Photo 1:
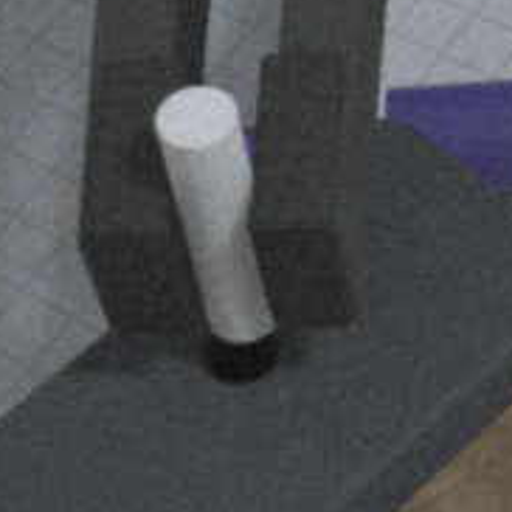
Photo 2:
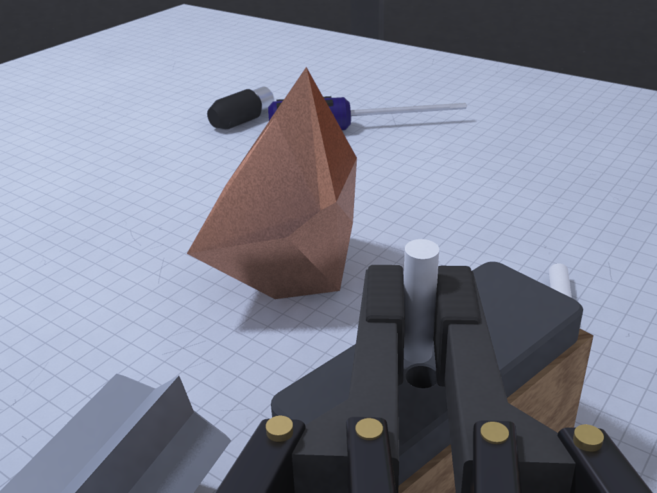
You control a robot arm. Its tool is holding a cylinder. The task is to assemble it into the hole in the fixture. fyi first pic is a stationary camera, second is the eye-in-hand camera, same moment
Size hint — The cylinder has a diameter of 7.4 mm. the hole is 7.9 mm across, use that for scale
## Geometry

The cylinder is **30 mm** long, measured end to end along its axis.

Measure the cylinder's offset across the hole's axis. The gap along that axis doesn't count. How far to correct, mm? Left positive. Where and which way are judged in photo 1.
1 mm
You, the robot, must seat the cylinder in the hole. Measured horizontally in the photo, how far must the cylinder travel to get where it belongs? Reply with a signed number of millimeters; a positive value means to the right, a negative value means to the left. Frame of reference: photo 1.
-1 mm
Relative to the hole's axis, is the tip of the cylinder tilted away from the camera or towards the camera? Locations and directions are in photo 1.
towards
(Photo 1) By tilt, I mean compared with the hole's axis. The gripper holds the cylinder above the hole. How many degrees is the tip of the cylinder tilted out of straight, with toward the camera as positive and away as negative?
+2°
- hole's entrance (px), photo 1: (240, 349)
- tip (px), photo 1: (244, 312)
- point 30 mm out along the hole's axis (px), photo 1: (193, 176)
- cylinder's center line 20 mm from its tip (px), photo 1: (214, 188)
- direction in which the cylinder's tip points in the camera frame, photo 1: [0.05, 0.65, 0.76]
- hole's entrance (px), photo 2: (422, 375)
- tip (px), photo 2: (416, 352)
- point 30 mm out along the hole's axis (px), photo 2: (427, 275)
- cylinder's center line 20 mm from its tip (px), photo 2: (420, 286)
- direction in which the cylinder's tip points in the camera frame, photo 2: [0.04, 0.82, 0.57]
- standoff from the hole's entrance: 7 mm
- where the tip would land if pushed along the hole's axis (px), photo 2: (415, 374)
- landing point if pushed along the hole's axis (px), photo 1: (254, 350)
